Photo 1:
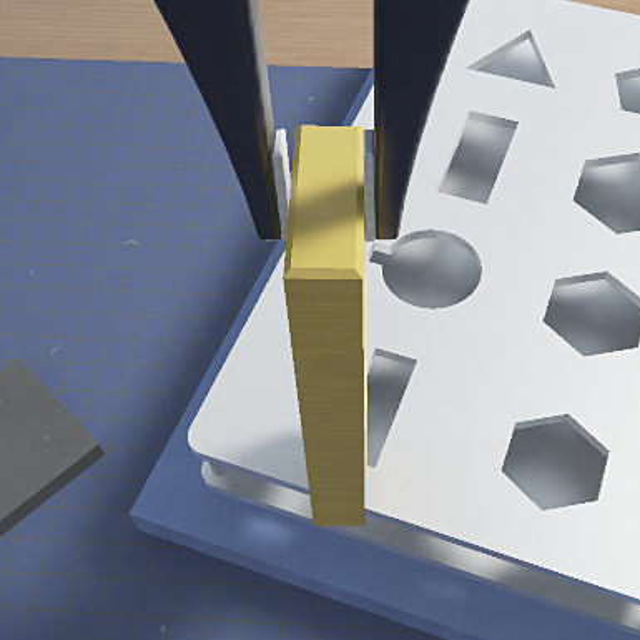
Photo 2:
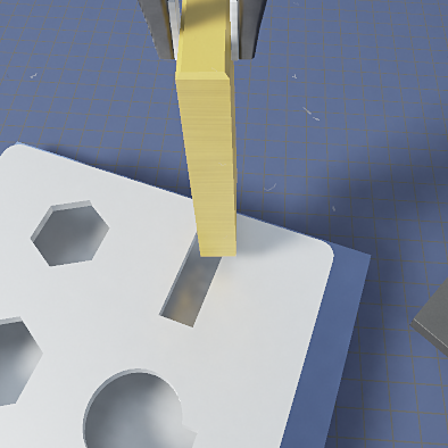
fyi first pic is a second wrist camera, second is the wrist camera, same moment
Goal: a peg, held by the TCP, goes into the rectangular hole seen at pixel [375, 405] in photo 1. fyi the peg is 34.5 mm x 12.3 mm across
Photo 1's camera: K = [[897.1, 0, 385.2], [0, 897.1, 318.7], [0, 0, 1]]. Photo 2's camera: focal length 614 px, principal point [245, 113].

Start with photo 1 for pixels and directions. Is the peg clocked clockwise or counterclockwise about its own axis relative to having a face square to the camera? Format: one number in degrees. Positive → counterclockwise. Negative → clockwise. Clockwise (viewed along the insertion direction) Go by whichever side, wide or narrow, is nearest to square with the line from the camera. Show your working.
Across its bottom, its midline runs from [321, 463] to [361, 463]
Square to the camera, that would run from [321, 464] to [361, 461]
So it's rolled about 4° clockwise
Answer: -4

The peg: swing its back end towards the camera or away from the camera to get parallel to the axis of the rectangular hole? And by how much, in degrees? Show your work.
Bottom at [341, 463]
50 mm back along its center line: [335, 349]
If it were straight, that would be at [329, 355]
The difference has a component of 5.8 px away from the camera
At about 4.13 px/mm, that's 5.8 / 4.13 = 1.4 mm
Its back end leans asin(1.4 / 50) = 2° that way, so its bottom points towards the camera
Answer: towards, 2°

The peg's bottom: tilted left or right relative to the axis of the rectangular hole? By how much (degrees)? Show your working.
Bottom at [341, 463]
50 mm back along its center line: [335, 349]
If it were straight, that would be at [329, 355]
The difference has a component of 6.4 px right
At about 4.92 px/mm, that's 6.4 / 4.92 = 1.3 mm
Its back end leans asin(1.3 / 50) = 1° that way, so its bottom points left
Answer: left, 1°

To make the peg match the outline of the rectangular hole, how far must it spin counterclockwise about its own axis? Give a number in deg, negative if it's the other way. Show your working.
Across its bottom, its midline runs from [321, 463] to [361, 463]
Matched to the rectangular hole, that would run from [323, 457] to [360, 469]
So it's rolled about 20° counterclockwise
Answer: -20

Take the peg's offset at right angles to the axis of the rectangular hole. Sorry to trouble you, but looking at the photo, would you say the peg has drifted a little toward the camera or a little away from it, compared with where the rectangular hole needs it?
toward

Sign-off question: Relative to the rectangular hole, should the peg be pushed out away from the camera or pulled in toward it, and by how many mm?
Out away from the camera, 19.9 mm
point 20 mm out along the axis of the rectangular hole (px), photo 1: [373, 366]
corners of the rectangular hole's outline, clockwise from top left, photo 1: [375, 347], [417, 359], [375, 468], [329, 453]
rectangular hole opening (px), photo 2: [195, 275]
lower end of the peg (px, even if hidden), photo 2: [219, 213]
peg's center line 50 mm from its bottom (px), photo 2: [213, 132]
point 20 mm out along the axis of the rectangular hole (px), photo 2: [192, 248]
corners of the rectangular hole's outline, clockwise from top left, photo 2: [197, 228], [229, 239], [192, 327], [158, 315]
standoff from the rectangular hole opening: 7.5 mm
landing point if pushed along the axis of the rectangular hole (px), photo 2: [219, 223]
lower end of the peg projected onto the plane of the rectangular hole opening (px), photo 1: [343, 476]

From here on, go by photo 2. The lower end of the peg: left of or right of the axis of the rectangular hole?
right

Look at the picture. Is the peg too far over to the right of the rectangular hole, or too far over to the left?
right
